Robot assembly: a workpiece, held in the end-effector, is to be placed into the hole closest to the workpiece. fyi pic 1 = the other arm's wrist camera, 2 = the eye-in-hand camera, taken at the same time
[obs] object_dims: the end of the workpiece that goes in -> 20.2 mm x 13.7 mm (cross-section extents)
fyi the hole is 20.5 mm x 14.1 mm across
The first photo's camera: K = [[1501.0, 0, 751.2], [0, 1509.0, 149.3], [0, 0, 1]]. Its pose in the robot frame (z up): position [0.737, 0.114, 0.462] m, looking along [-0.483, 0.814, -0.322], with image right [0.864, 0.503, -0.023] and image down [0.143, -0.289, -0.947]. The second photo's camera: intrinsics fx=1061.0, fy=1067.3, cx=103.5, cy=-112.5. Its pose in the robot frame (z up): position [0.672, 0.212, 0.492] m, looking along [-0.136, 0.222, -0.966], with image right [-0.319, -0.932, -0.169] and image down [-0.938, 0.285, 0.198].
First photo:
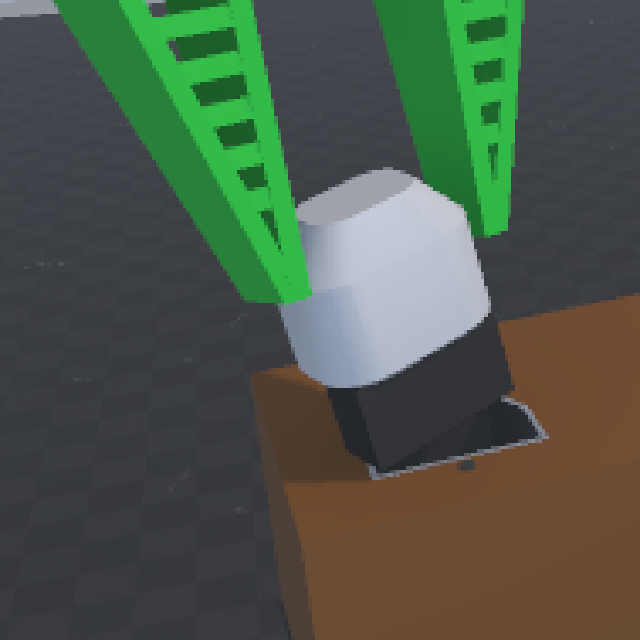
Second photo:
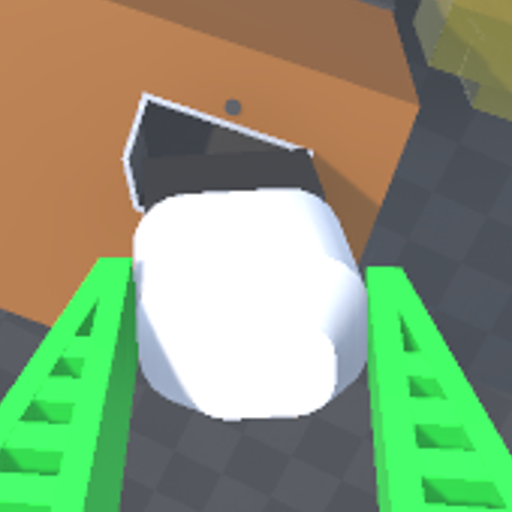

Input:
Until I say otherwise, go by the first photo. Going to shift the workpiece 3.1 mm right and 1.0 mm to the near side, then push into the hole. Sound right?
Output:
Not yet. Swing the workpiece's tail end 9 degrees right and 3 degrees to the far side, pivoting on its tip. Turn it 20 degrees clockwise, as seen from its tail end. Then make that move, and slide it straight in.
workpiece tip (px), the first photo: [420, 414]
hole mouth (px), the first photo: [447, 430]
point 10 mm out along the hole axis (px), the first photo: [440, 359]
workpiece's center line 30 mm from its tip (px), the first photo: [356, 203]
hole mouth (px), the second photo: [208, 176]
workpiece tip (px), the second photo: [226, 203]
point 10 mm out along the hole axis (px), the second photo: [202, 215]
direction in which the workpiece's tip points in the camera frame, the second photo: [0.00, -0.23, 0.97]
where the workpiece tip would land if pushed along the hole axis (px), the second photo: [227, 194]
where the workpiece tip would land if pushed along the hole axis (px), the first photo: [422, 430]
